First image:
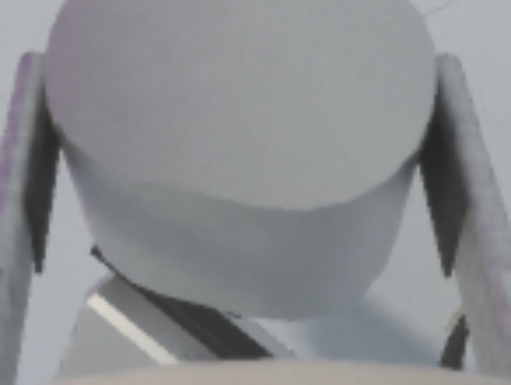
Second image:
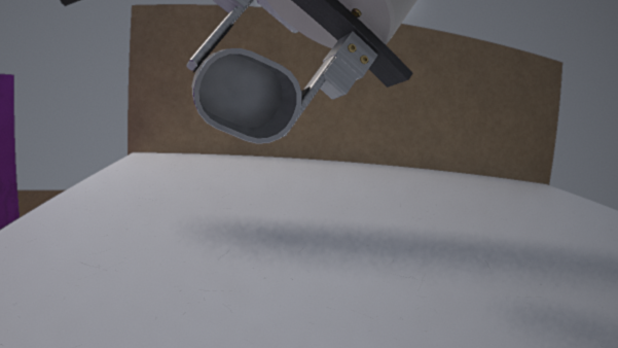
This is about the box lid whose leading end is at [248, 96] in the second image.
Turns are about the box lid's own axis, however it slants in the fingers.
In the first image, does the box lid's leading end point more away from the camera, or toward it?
Away

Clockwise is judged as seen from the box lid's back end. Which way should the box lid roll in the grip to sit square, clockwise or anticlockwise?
Anticlockwise

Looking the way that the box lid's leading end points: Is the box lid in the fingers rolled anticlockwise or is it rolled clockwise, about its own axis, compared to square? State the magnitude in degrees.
15° clockwise

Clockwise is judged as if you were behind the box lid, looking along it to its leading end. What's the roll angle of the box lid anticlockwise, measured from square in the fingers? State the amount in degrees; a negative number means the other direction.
-15
